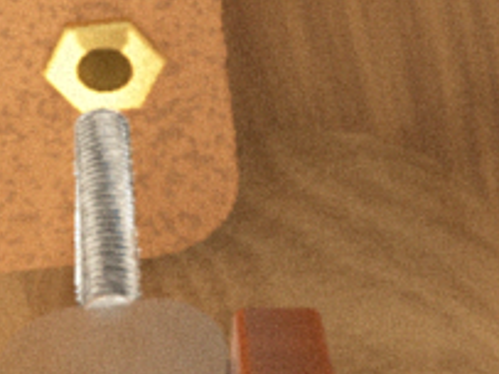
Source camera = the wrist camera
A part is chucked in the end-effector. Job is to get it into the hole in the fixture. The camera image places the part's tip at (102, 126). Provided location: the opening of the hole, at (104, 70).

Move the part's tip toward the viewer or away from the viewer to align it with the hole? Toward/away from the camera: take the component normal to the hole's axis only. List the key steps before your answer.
Tip at (102, 126), hole at (104, 70)
Gap along the axis ≈ 7.2 mm
Pushed straight in, it lands at (102, 83)
Its miss has a component of 12.2 px away from the viewer
Scale that way ≈ 7.09 px/mm
Offset = 12.2 / 7.09 = 1.7 mm
Final answer: toward
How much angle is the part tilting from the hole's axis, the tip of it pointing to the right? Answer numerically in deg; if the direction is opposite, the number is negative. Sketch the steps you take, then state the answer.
Tip at (102, 126)
30 mm back along its center line: (111, 343)
If it were straight, that would be at (100, 342)
The difference has a component of 11.3 px to the right
At about 11.06 px/mm, that's 11.3 / 11.06 = 1.0 mm
Its tail end leans asin(1.0 / 30) = 2° that way, so its tip points to the left
Final answer: -2
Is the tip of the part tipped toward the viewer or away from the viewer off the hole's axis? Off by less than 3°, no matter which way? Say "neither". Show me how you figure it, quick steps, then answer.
If it were straight, the part would be seen about 41° from end-on
It's seen about 41° from end-on
Its tail end leans 41 - 41 = 0°
Final answer: neither
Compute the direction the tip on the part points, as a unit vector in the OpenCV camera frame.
[-0.03, -0.63, 0.77]
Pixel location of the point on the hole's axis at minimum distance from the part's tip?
(104, 113)
